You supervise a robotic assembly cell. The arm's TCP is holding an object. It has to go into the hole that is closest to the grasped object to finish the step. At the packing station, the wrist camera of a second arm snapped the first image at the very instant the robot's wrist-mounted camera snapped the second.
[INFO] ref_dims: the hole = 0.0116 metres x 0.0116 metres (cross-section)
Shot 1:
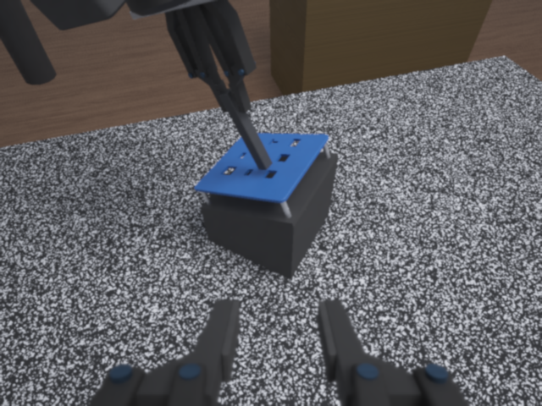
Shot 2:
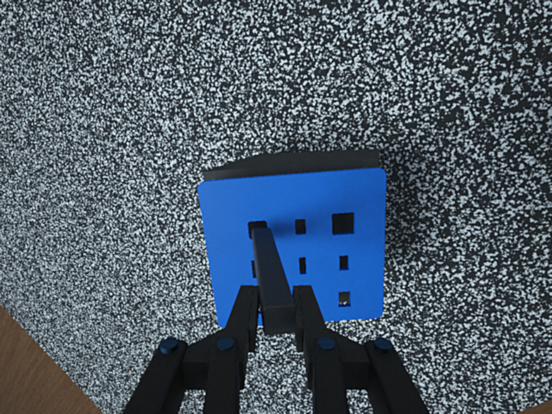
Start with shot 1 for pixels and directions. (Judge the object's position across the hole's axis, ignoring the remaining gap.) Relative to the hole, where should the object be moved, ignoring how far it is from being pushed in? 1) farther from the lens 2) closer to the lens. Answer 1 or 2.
2
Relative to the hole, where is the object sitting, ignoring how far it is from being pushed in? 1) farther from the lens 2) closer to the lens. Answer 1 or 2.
1
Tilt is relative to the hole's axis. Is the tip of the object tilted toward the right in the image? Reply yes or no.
yes
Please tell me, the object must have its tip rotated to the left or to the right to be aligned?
To the left.
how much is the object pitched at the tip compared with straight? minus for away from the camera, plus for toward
+5°
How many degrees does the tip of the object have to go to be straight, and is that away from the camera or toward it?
5°, away from the camera
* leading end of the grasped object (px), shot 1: (265, 166)
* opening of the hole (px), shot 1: (269, 174)
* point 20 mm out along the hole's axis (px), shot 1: (262, 156)
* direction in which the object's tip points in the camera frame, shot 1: [0.40, 0.74, 0.54]
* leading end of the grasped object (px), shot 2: (261, 236)
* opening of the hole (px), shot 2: (257, 230)
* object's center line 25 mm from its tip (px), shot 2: (265, 255)
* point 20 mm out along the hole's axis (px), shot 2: (255, 243)
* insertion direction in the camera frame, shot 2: [0.00, -0.27, 0.96]
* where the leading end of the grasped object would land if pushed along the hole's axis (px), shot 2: (262, 232)
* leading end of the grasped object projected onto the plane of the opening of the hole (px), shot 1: (268, 173)
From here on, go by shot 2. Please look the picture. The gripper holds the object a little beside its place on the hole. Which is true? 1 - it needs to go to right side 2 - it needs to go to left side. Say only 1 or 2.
2
